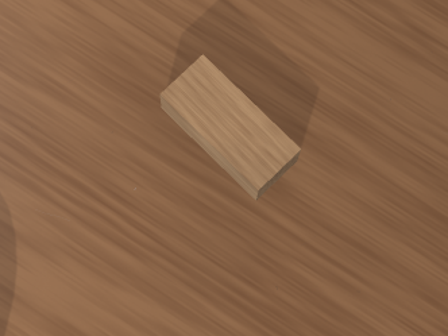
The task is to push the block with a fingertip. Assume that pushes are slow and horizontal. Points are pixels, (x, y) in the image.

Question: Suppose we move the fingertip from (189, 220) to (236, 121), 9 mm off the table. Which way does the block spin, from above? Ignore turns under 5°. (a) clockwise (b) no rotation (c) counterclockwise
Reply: c
